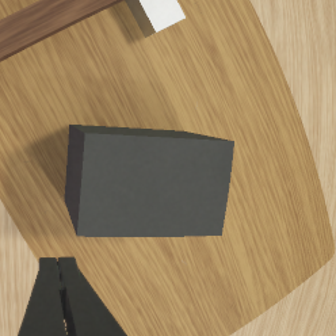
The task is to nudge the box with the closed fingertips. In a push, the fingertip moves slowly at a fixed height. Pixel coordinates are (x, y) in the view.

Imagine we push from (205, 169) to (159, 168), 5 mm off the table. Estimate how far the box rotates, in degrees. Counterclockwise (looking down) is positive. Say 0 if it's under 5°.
0
